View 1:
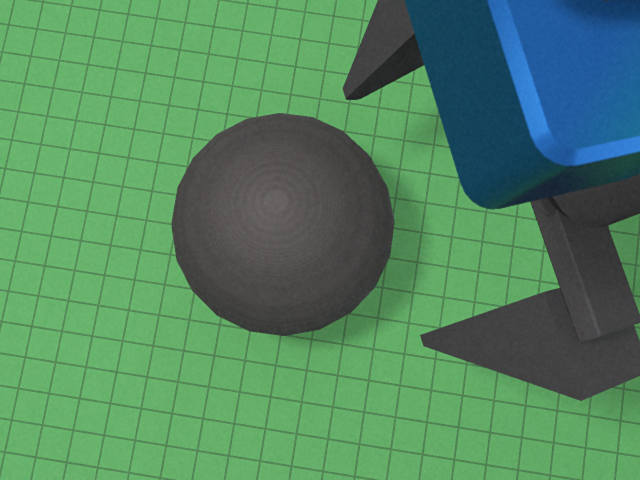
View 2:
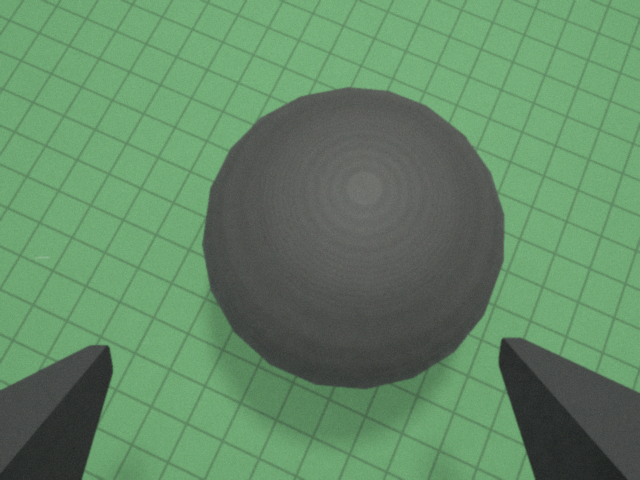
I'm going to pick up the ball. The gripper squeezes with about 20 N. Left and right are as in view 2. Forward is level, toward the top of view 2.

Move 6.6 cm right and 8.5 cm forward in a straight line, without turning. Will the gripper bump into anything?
Yes
